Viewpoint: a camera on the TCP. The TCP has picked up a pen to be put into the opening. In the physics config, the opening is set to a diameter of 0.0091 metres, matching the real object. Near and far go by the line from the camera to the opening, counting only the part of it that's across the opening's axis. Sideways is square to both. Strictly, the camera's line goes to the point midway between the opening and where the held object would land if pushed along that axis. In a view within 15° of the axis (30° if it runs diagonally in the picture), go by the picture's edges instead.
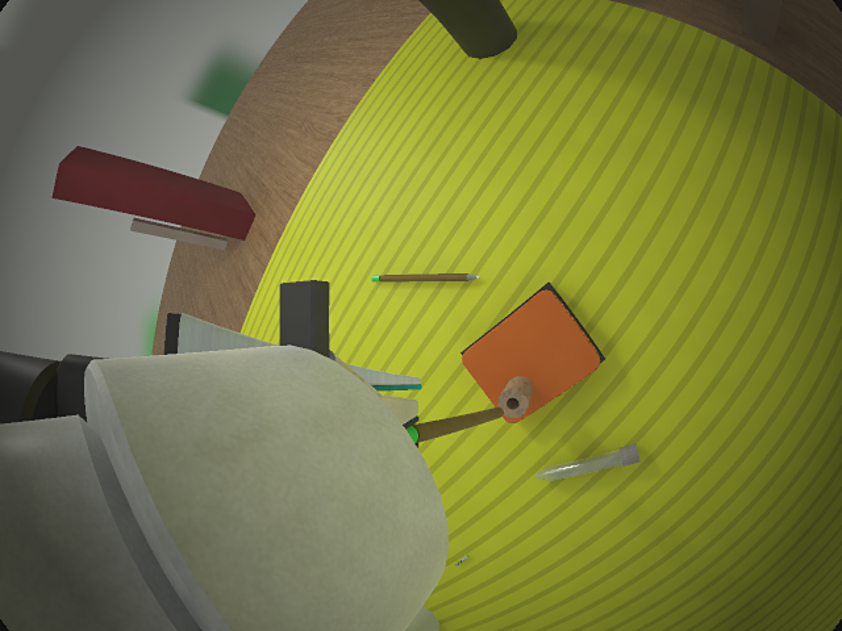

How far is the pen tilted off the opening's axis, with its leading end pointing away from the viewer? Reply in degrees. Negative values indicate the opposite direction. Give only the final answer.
12.2
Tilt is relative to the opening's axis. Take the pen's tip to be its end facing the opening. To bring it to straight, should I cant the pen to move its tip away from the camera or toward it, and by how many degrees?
Tip toward the camera, 12.2°
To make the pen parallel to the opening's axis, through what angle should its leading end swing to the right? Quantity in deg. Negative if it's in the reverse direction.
-12.7
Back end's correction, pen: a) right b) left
a
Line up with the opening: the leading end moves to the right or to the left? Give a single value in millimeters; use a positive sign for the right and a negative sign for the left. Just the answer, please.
3.3
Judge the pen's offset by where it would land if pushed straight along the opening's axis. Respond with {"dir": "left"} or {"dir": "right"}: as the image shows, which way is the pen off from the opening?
{"dir": "left"}
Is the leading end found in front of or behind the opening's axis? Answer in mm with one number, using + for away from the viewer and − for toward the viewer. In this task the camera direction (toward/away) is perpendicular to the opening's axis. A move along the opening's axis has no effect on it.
6.7
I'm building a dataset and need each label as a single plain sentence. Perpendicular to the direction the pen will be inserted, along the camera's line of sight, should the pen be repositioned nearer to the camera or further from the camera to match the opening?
It should be repositioned nearer to the camera.
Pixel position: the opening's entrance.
[512, 403]
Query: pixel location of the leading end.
[503, 410]
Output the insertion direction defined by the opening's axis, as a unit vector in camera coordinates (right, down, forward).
[0.43, -0.10, 0.90]
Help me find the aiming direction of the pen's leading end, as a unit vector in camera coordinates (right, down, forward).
[0.53, 0.18, 0.83]
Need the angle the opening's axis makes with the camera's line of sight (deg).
22.8 degrees
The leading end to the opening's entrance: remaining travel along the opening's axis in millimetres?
2.7 mm
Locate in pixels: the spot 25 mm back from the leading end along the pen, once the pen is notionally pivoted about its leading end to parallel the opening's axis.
[495, 425]
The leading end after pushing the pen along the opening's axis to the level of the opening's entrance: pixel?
[504, 409]
